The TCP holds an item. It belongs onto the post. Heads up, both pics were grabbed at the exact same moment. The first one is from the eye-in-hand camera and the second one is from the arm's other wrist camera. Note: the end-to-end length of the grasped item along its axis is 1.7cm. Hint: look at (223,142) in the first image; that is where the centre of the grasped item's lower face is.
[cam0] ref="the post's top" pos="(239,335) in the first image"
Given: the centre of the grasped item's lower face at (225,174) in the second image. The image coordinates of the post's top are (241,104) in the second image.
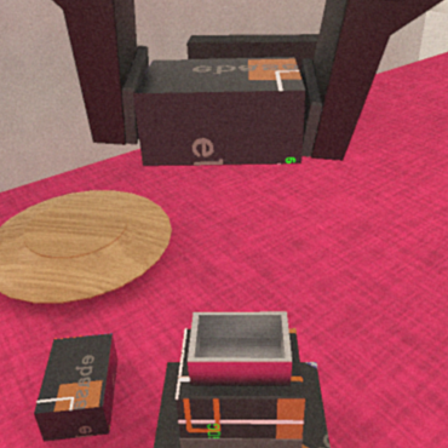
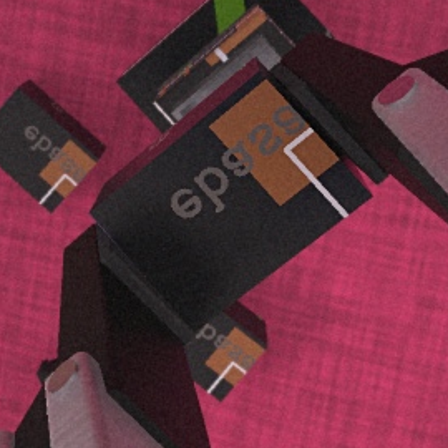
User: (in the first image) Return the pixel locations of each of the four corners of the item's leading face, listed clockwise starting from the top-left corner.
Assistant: (159,123), (291,121), (301,164), (142,167)
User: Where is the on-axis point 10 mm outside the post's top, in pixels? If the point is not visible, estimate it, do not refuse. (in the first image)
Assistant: (239,310)
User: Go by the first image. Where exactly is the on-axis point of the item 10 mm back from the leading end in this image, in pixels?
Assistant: (222,102)
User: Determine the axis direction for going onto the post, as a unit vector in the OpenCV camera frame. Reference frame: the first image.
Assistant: [0.02, 0.87, 0.50]
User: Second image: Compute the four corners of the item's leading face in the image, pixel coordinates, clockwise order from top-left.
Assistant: (104,182), (255,55), (355,165), (197,288)
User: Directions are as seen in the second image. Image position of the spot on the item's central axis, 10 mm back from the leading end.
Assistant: (225,192)
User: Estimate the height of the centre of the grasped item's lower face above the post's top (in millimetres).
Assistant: 61
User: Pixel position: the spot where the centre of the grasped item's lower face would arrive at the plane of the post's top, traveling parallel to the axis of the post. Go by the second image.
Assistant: (225,104)
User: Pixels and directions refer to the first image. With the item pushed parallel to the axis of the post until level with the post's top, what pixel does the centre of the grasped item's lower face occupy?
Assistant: (229,328)
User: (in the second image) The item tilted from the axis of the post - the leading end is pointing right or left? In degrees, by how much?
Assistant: 0°
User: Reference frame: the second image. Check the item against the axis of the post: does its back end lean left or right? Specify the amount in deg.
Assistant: 0°
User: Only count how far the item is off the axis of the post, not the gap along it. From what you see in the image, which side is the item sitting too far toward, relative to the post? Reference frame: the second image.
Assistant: The left
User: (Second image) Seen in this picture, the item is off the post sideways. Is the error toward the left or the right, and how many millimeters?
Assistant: Toward the left, 4 mm
